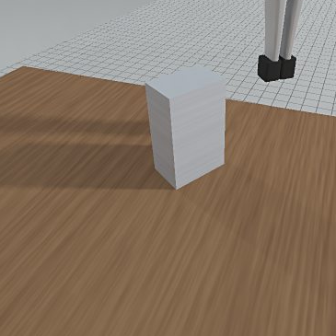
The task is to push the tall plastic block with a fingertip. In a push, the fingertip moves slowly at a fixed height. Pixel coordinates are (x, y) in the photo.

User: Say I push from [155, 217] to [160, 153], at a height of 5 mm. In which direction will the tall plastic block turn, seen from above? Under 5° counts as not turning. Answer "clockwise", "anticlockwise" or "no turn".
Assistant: clockwise
